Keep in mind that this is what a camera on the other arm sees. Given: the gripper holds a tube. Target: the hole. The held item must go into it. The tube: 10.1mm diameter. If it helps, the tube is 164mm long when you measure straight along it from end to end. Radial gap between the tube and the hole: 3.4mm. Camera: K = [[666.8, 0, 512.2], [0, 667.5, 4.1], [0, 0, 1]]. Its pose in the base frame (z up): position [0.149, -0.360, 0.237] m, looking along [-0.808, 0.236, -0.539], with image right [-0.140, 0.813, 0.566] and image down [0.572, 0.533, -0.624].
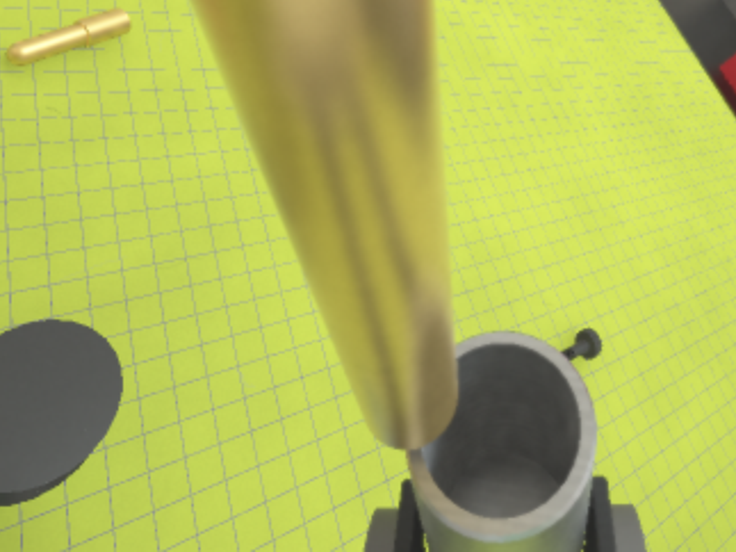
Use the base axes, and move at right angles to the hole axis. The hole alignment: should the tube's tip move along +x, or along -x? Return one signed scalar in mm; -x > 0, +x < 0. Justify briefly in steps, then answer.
Move right ≈ 8.9 mm, along [-0.35, 0.76, 0.55]
Move to the far side ≈ -3.6 mm, along [-0.94, -0.28, -0.20]
x: 8.9 × -0.35 + -3.6 × -0.94 = 0.3 mm
=> -0.3

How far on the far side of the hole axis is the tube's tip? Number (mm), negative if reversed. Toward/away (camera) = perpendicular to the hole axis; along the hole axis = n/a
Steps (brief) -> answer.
Tip at x=410, y=394, hole at x=500, y=422
Gap along the axis ≈ 2.7 mm
Pushed straight in, it lands at x=412, y=406
Its miss has a component of 35.7 px to the far side
Scale that way ≈ 9.96 px/mm
Offset = 35.7 / 9.96 = 3.6 mm
=> 3.6

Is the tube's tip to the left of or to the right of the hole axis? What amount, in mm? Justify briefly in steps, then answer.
Tip at x=410, y=394, hole at x=500, y=422
Gap along the axis ≈ 2.7 mm
Pushed straight in, it lands at x=412, y=406
Its miss has a component of 85.3 px left
Scale that way ≈ 9.54 px/mm
Offset = 85.3 / 9.54 = 8.9 mm
=> left, 8.9 mm

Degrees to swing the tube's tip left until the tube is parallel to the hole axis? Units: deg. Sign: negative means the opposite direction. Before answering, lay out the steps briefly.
Tip at x=410, y=394
50 mm back along its center line: x=345, y=102
If it were straight, that would be at x=327, y=7
The difference has a component of 15.9 px right
At about 17.86 px/mm, that's 15.9 / 17.86 = 0.9 mm
Its back end leans asin(0.9 / 50) = 1° that way, so its tip points left
=> -1

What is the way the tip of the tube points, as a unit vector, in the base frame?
[-0.15, 0.52, -0.84]

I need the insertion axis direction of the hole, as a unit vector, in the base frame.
[0.00, 0.58, -0.81]

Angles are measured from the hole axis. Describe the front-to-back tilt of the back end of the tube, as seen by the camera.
Leaning toward the camera

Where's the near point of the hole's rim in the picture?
x=518, y=516

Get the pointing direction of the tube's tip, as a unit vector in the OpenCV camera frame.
[-0.04, 0.72, 0.70]

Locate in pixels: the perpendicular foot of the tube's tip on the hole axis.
x=500, y=410
